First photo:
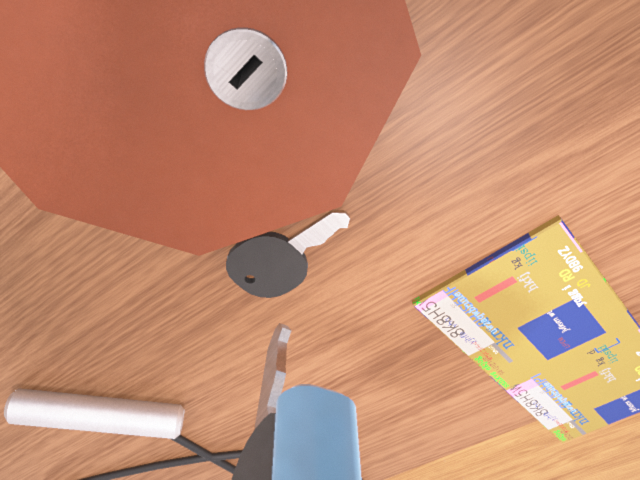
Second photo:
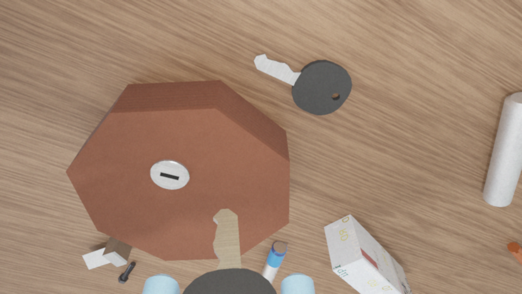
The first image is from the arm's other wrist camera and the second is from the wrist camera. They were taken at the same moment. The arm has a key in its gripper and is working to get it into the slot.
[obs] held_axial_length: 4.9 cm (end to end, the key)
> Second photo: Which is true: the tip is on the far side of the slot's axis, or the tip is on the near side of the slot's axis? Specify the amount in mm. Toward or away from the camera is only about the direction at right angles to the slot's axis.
near side, 30 mm

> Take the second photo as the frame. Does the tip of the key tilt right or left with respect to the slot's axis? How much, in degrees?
left, 6 deg

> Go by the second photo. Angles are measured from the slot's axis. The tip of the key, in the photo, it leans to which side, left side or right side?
left

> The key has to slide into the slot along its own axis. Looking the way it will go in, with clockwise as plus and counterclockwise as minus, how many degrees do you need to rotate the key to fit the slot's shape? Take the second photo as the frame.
+19°

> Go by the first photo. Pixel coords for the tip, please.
(281, 327)

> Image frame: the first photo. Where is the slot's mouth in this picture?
(245, 72)

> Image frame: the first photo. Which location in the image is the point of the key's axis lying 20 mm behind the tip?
(267, 417)

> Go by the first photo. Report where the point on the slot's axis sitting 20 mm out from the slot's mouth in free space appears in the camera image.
(235, 110)

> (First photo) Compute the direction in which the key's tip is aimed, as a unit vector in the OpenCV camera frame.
[0.06, -0.67, 0.74]

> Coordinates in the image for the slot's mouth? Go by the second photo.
(169, 176)

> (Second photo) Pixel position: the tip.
(224, 210)

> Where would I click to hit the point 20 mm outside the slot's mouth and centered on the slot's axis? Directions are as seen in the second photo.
(160, 208)

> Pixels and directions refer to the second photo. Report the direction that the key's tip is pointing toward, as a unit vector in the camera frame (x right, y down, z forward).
[-0.11, -0.65, 0.76]

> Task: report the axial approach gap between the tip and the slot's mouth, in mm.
42 mm

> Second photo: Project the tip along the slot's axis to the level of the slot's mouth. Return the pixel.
(231, 136)

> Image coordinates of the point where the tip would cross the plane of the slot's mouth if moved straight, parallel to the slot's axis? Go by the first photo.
(287, 210)

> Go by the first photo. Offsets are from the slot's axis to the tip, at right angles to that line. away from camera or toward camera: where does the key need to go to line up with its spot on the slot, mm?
toward camera, 35 mm

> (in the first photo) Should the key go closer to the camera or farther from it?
Closer

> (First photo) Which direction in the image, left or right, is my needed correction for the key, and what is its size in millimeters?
Left, 14 mm

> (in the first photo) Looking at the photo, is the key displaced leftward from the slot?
No
